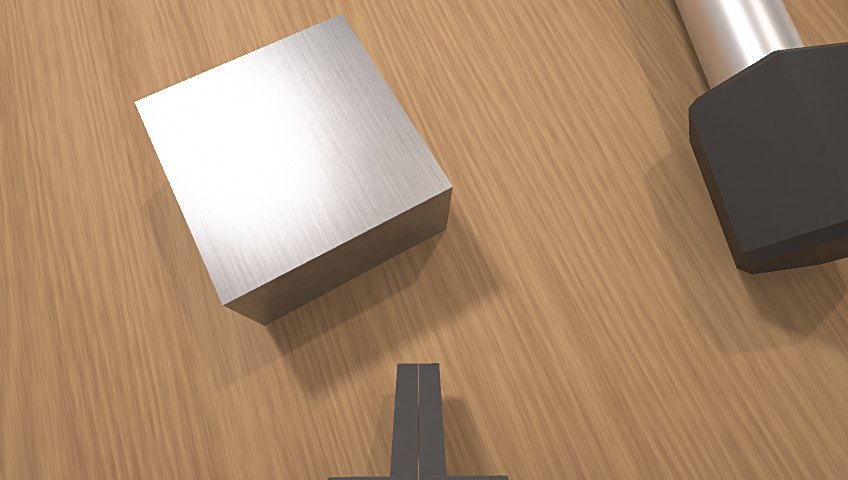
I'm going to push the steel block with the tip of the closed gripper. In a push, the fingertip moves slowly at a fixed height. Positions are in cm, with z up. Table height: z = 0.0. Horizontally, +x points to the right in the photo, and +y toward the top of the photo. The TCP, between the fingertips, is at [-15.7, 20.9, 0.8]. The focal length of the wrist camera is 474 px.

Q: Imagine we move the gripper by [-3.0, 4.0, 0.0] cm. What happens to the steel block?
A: It slides, and turns clockwise by about 10° (seen from above).

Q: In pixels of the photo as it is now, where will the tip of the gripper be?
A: [315, 238]

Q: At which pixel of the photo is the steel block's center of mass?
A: [303, 170]

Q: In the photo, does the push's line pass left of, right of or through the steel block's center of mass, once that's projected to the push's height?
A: Left of it

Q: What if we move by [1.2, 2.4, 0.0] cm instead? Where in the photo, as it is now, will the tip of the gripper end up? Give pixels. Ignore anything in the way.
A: [460, 294]

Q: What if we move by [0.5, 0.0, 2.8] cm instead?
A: [440, 379]
